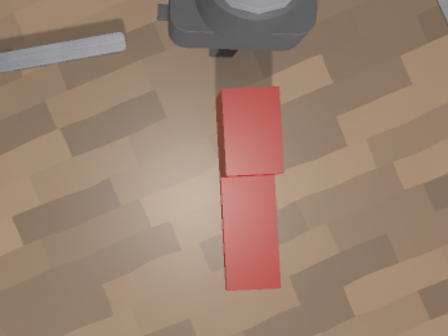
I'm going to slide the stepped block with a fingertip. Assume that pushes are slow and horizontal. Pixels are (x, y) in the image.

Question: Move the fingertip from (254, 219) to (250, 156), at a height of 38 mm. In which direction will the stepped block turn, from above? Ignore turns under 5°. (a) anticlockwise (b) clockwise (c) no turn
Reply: c
